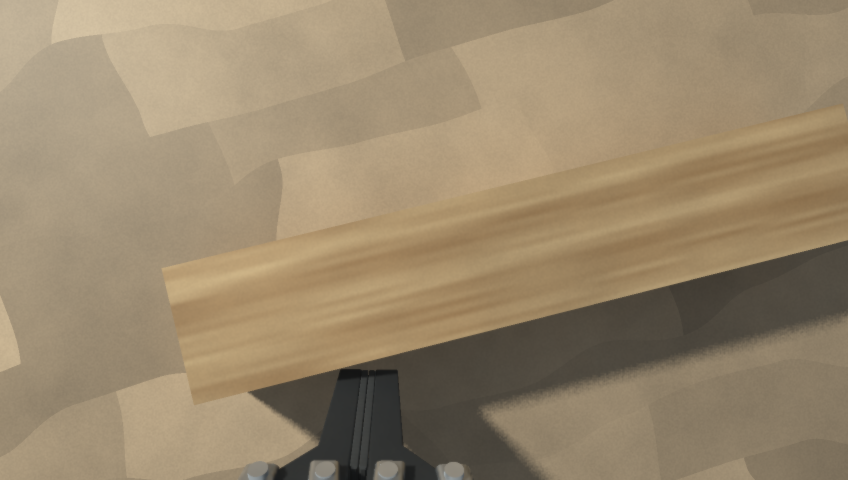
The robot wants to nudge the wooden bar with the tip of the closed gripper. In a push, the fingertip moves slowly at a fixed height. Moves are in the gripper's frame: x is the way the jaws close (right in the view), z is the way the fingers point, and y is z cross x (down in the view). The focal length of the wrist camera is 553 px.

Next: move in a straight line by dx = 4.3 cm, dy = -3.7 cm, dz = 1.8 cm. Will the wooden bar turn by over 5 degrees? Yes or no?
Yes

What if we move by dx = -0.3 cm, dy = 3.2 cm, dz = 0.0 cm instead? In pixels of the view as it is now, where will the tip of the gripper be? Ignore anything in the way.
(361, 473)
